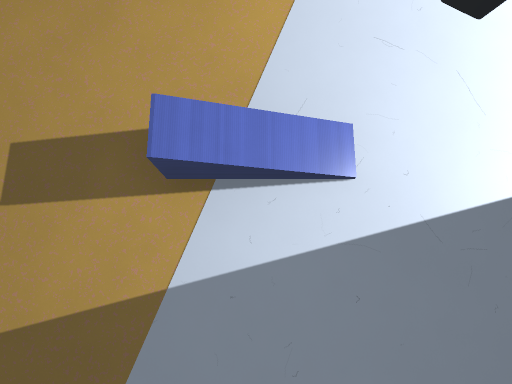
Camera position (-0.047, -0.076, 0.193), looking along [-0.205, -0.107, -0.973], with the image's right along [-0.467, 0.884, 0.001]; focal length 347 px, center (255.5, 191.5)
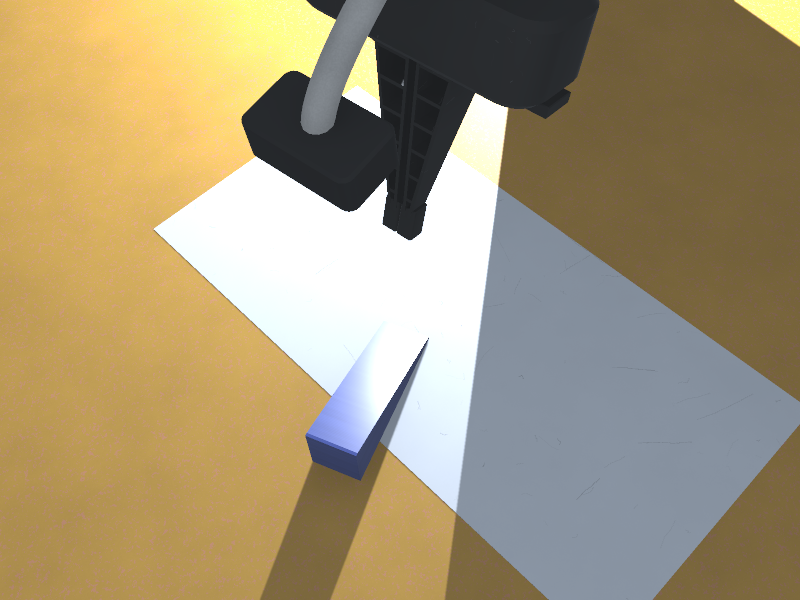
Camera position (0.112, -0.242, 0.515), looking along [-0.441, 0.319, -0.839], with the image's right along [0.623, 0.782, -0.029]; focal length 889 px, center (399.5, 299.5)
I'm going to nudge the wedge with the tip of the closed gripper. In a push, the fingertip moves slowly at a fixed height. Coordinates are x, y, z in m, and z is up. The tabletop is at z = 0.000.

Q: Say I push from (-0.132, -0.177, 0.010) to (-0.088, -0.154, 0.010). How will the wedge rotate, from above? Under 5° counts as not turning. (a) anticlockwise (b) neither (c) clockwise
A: a
